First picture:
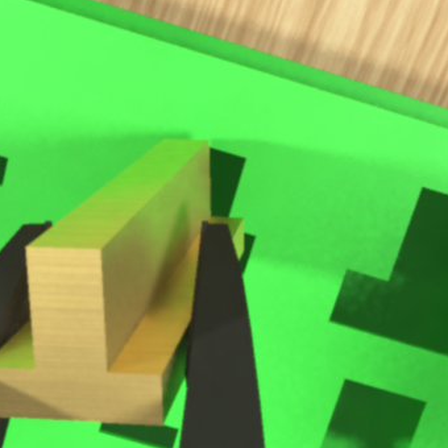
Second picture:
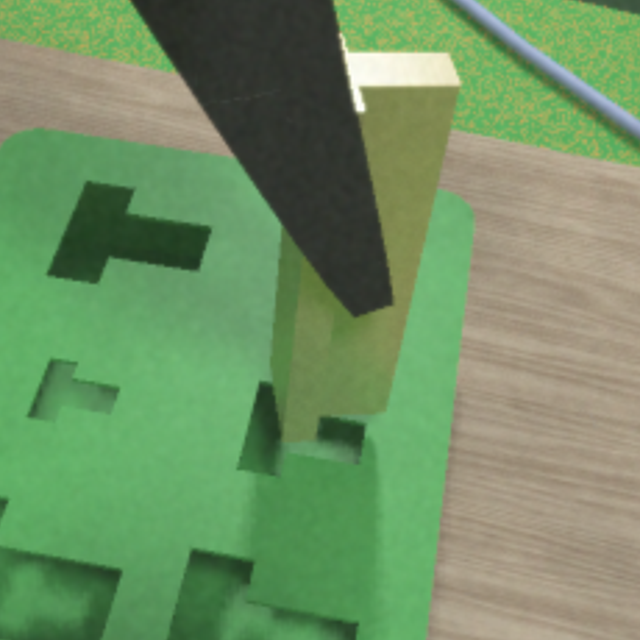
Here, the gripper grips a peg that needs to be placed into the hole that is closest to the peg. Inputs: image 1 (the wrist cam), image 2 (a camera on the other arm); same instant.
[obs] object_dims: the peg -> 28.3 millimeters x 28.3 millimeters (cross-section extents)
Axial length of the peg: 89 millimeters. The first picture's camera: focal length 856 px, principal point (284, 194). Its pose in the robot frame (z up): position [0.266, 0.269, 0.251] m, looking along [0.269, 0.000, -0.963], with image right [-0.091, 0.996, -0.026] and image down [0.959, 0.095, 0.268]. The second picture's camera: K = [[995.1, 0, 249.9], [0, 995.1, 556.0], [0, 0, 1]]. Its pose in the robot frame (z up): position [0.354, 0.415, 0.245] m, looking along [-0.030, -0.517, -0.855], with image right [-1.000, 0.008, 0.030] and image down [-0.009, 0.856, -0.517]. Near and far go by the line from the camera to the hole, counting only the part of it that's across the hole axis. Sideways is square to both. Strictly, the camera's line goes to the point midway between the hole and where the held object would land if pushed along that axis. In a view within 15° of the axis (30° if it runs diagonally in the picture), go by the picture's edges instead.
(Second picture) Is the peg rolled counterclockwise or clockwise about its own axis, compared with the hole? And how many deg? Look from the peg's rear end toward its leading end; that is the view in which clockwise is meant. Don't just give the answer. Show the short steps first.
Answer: Across its leading end, its midline runs from (275, 402) to (381, 397)
Matched to the hole, that would run from (276, 390) to (382, 409)
So it's rolled about 17° counterclockwise
=> counterclockwise, 17°

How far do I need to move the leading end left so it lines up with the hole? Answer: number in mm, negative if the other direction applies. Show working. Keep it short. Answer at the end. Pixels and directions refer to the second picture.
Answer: Leading end at (329, 399), hole at (305, 433)
Gap along the axis ≈ 10.3 mm
Pushed straight in, it lands at (325, 424)
Its miss has a component of 18.5 px right
Scale that way ≈ 3.69 px/mm
Offset = 18.5 / 3.69 = 5.0 mm
=> 5.0

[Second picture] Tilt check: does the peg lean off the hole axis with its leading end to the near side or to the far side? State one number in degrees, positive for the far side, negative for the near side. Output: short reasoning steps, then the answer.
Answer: Leading end at (329, 399)
50 mm back along its center line: (354, 241)
If it were straight, that would be at (351, 251)
The difference has a component of 11.3 px to the far side
At about 3.12 px/mm, that's 11.3 / 3.12 = 3.6 mm
Its rear end leans asin(3.6 / 50) = 4° that way, so its leading end points to the near side
=> -4

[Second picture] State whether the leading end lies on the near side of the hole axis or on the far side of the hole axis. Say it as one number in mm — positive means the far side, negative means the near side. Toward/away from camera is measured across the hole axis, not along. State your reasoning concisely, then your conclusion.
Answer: The second picture: leading end at (329, 399), hole at (305, 433)
The first picture: leading end at (187, 194), hole at (203, 205)
Let g be the gap along the axis, d the offset away from the second picture's camera, and s the offset to the right in the second picture
s ≈ 5.0 mm
In the second picture it looks 9.5 mm out along the axis: 0.62 g + 0.78 d - 0.01 s = 9.5
In the first picture it looks -4.7 mm across the axis (right is positive): -0.99 d - 0.16 s = -4.7
Solving: g = 10.4 mm, d = 3.9 mm
=> 3.9

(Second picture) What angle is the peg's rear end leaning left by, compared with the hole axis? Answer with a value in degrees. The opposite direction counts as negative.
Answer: 0

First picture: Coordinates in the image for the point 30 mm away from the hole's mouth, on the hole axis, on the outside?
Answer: (188, 241)

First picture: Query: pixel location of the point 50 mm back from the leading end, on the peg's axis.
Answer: (136, 256)

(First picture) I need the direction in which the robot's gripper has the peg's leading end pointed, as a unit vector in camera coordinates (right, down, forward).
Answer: [0.09, -0.24, 0.97]

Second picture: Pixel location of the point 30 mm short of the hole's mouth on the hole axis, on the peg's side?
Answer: (315, 357)

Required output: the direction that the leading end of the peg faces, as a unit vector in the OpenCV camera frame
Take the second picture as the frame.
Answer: [-0.05, 0.58, 0.82]

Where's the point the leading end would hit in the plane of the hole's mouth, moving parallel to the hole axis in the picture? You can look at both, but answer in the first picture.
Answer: (193, 184)
